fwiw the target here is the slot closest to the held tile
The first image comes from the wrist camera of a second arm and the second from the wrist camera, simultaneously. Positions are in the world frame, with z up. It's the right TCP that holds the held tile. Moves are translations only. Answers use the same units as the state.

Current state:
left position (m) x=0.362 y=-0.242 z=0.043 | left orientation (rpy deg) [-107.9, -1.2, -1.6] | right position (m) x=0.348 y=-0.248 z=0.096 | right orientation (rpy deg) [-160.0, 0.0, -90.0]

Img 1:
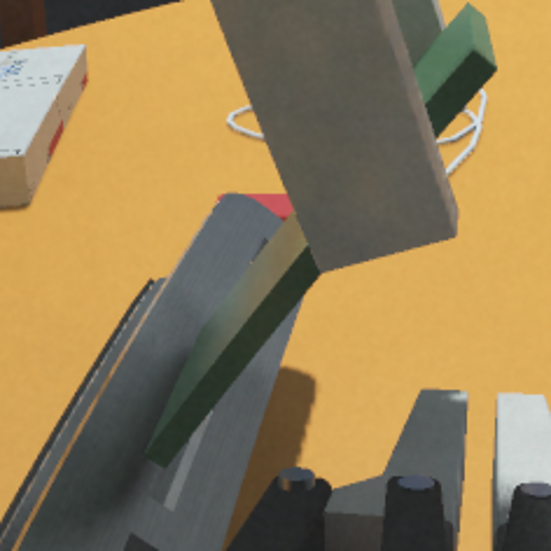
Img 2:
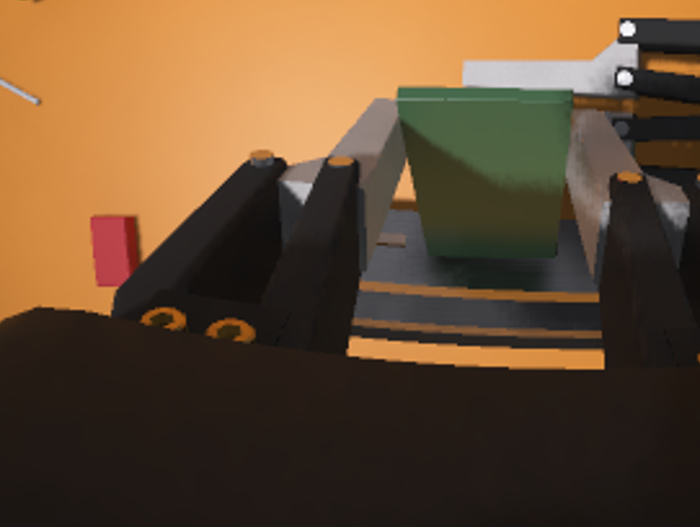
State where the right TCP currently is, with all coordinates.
x=0.348 y=-0.248 z=0.096
